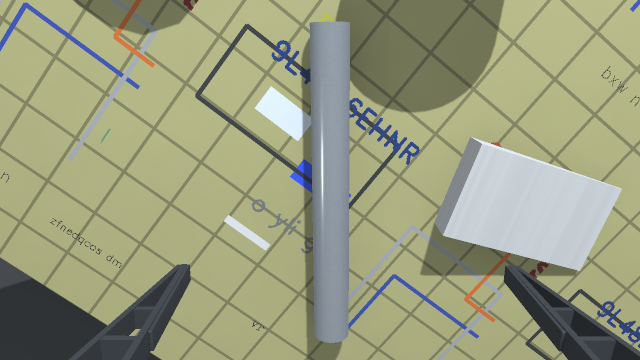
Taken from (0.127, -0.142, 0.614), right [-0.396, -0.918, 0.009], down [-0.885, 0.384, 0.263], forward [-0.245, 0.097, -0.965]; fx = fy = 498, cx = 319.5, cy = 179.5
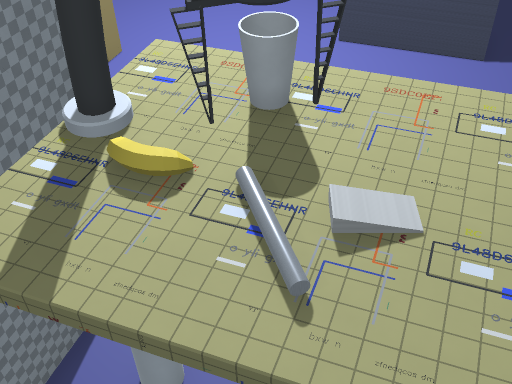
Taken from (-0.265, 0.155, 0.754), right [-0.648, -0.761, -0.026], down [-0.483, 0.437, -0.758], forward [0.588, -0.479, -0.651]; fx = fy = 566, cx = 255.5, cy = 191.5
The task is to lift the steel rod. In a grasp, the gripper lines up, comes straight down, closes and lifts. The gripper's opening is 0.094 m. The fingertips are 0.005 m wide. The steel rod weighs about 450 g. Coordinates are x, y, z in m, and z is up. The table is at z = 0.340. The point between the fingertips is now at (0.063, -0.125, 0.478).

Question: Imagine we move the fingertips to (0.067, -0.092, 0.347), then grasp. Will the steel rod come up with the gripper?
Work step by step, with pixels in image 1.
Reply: Open fingertips: (191, 182) and (360, 183)
Their height above the table: 0.007 m
Way in: clear.
The fingers overlap it by 0.014 m from their tips.
Width at the pads: 0.019 m
Once gripped, the pads press on it head-on.
Weight: about 450 g
Center of mass: (330, 190), 0.003 m horizontally from the middle of where it's gripped
The pads can hold that.
Answer: Yes.
